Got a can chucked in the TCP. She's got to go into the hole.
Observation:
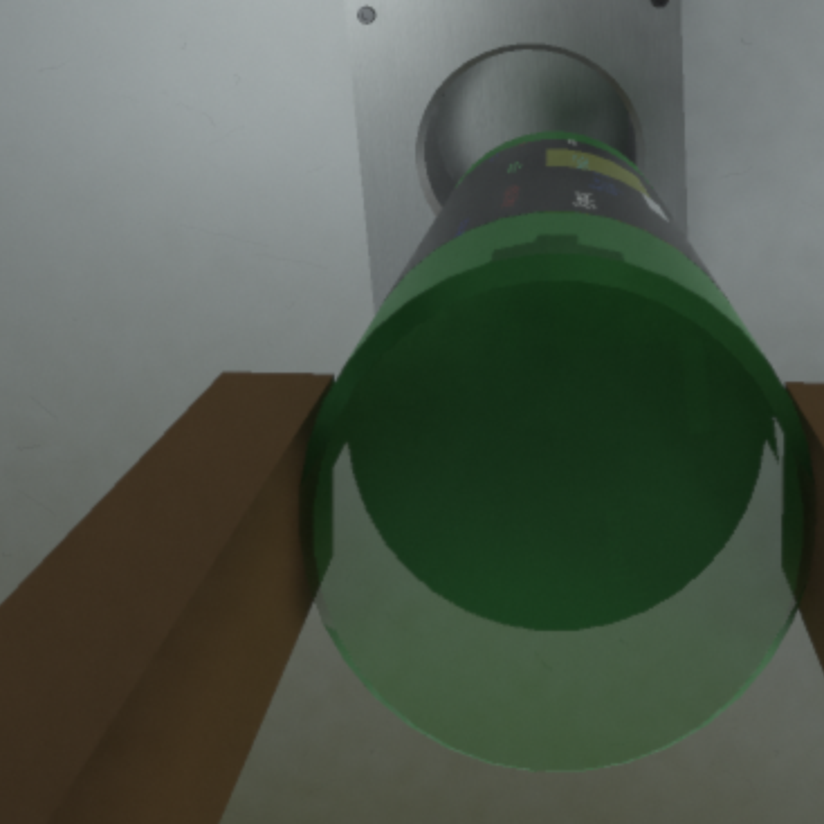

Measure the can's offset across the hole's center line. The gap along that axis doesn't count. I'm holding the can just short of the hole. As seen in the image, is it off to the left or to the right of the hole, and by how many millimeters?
To the right, 6 mm
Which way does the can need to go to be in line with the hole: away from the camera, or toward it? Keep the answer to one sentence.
It needs to go toward the camera.
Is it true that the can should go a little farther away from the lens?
No
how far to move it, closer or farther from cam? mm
closer, 9 mm
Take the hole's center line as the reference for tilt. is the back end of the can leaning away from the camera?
no
